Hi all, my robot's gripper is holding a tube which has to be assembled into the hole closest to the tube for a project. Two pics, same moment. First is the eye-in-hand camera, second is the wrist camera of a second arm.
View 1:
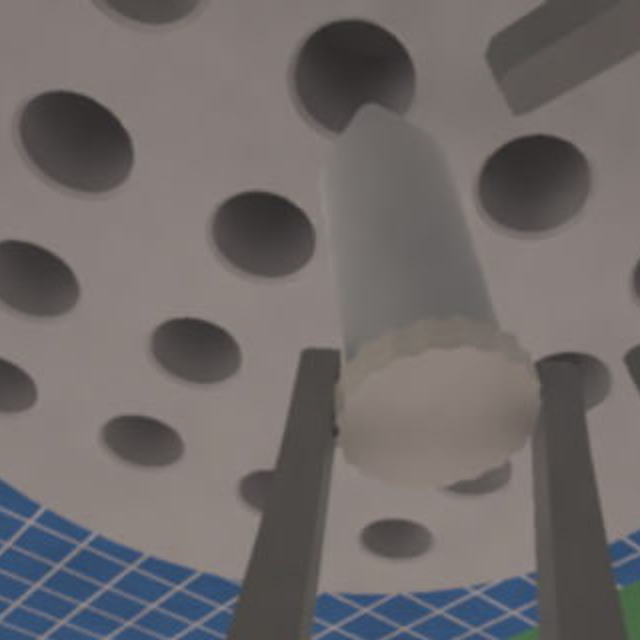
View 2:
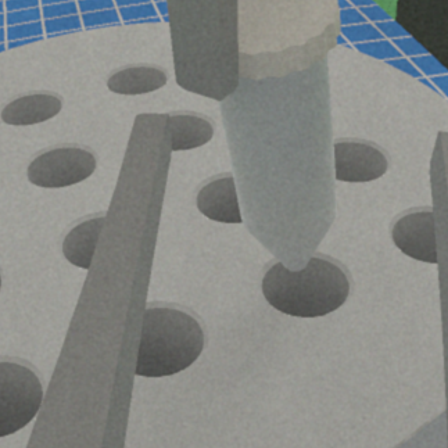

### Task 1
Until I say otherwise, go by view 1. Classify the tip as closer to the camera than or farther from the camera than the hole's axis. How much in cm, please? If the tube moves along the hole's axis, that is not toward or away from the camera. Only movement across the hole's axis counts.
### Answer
Farther, 0.05 cm

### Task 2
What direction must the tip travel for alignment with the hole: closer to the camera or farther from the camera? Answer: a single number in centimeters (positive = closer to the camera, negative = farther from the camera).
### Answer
0.05

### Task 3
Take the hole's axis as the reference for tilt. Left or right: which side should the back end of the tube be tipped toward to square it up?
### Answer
Left

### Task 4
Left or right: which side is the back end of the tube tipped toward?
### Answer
Right

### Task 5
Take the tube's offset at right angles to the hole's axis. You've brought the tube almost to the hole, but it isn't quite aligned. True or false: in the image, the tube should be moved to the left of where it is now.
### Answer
True

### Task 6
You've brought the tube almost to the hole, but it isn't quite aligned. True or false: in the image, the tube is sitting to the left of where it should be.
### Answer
False
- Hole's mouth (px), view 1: [354, 84]
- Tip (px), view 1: [370, 117]
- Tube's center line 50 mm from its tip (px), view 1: [408, 286]
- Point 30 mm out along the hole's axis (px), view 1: [340, 170]
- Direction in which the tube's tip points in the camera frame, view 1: [-0.13, -0.78, 0.61]
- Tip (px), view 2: [295, 262]
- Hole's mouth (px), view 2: [305, 282]
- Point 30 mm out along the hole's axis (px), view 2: [309, 196]
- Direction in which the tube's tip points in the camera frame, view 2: [0.12, 0.65, 0.75]
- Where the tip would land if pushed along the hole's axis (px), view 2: [294, 289]
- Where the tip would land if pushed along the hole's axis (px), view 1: [374, 90]
